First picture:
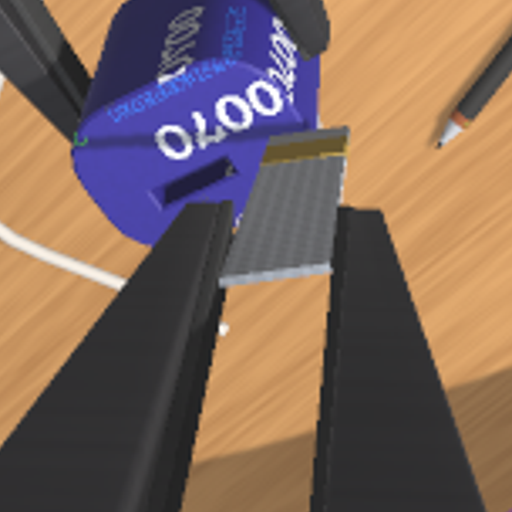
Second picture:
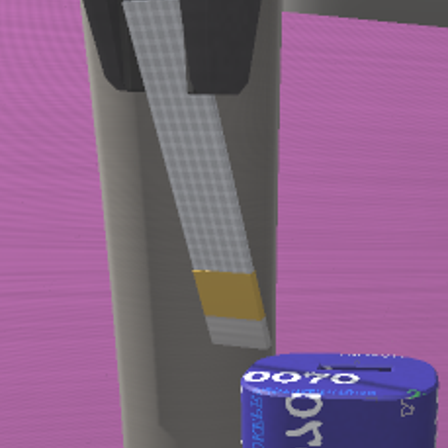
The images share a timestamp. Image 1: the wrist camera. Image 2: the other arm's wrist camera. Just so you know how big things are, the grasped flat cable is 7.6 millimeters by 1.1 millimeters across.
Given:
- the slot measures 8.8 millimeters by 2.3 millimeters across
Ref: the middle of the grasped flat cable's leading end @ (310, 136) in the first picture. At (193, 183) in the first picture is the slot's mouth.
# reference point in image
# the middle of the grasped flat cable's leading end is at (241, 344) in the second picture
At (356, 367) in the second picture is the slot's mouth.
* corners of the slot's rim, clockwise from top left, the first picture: (149, 192), (224, 157), (236, 173), (162, 209)
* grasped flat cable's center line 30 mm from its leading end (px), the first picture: (285, 234)
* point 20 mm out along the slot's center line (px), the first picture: (170, 316)
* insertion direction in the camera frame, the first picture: [-0.02, -0.48, 0.88]
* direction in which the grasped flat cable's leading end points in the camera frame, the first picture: [0.01, -0.17, 0.99]
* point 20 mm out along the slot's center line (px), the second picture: (358, 203)
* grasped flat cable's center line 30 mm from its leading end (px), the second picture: (179, 93)
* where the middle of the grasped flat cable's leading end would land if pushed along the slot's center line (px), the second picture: (242, 365)
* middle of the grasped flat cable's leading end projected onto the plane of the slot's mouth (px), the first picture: (311, 121)
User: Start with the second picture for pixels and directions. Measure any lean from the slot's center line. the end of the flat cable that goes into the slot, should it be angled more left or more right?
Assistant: left
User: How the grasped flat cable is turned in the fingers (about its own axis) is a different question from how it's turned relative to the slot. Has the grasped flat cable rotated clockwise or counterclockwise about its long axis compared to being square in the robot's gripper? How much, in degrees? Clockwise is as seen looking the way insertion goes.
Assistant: counterclockwise, 10°
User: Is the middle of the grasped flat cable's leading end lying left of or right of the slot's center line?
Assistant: left
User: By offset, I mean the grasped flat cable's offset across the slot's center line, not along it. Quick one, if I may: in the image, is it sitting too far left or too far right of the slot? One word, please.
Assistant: left
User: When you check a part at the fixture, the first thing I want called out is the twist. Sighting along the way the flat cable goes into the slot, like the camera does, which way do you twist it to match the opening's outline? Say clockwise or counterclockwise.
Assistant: counterclockwise
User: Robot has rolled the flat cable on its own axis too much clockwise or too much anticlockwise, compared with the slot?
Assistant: clockwise
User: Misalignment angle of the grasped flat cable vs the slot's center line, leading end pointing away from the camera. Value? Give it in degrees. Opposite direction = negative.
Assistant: +17
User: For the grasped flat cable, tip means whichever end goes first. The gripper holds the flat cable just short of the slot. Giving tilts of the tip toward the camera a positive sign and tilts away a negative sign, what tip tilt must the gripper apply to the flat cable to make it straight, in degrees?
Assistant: +17°
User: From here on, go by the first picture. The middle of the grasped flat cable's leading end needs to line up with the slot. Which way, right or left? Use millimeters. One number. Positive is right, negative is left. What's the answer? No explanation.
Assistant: -11
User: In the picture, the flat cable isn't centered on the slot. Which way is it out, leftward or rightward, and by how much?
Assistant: Rightward, 11 mm
